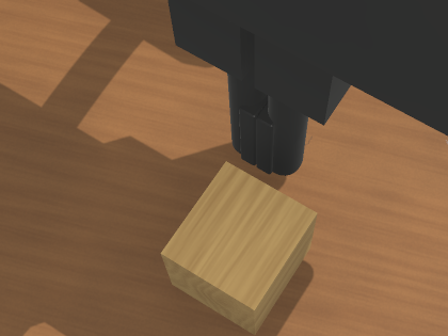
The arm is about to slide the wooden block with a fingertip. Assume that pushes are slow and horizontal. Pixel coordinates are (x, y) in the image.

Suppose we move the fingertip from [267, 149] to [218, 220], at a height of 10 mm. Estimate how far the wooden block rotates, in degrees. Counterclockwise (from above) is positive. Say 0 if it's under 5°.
26
